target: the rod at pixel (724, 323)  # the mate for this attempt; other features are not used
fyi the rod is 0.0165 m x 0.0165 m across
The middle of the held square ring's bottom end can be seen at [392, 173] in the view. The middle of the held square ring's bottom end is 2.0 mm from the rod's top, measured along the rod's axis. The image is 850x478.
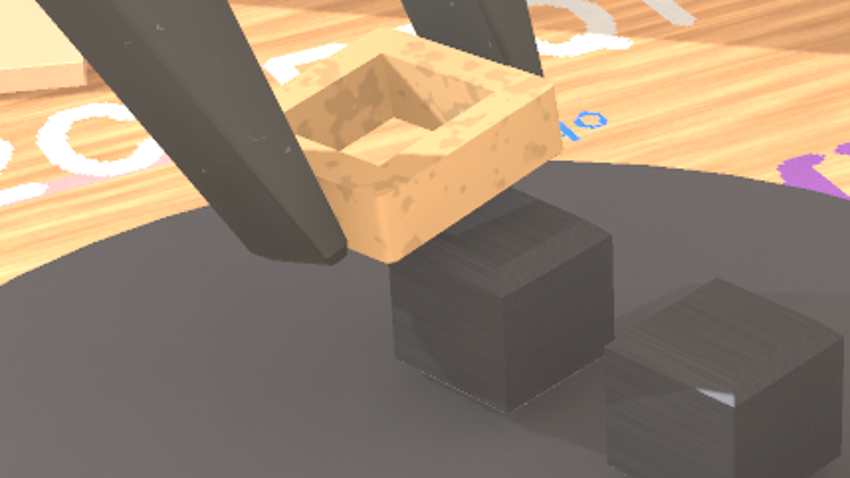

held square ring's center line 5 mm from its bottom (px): [384, 132]
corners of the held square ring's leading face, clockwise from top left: [217, 197], [394, 88], [568, 149], [391, 267]
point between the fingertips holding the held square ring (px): [406, 181]
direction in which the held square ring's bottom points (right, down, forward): [0.15, 0.83, 0.54]
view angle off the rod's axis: 58°
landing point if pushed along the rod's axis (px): [393, 190]

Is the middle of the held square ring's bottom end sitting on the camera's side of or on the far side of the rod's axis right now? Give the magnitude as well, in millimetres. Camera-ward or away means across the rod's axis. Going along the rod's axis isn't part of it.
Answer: far side, 29 mm

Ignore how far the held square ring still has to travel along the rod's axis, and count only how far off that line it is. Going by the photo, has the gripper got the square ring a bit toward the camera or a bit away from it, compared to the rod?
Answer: A bit away from the camera, 29 mm.

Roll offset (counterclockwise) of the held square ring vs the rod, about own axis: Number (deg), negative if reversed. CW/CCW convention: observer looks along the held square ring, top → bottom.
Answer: 0

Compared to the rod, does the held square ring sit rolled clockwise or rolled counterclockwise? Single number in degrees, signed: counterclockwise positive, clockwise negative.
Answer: 0
